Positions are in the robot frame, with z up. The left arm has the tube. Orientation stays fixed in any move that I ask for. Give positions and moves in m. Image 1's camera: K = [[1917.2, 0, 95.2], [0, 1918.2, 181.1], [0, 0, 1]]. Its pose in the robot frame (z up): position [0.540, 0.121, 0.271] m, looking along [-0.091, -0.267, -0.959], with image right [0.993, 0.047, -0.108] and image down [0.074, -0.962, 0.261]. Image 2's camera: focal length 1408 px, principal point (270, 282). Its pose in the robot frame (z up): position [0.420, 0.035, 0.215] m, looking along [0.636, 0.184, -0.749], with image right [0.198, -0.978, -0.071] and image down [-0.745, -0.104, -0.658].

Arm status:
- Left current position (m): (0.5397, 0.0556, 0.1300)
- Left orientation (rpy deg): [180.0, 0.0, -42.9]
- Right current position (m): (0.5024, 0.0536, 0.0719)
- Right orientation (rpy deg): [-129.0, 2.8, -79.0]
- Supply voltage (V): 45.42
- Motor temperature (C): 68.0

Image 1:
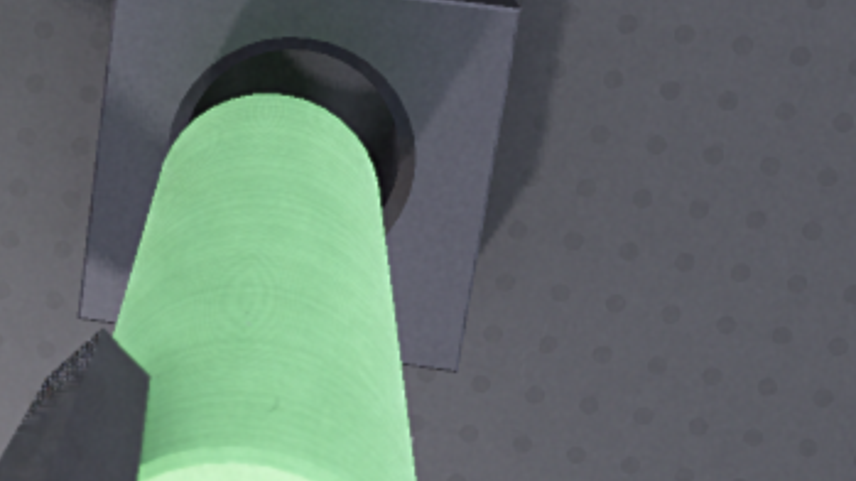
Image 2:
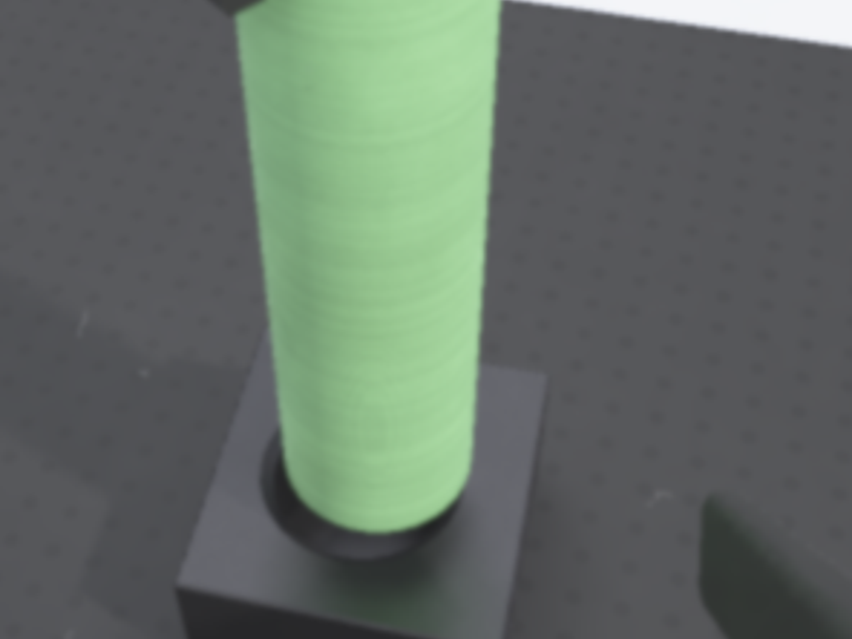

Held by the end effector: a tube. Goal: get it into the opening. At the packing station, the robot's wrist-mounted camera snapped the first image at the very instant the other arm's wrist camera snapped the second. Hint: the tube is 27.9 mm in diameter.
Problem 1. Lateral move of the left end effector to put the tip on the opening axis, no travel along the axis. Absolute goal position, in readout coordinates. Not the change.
(0.5423, 0.0587, 0.1300)
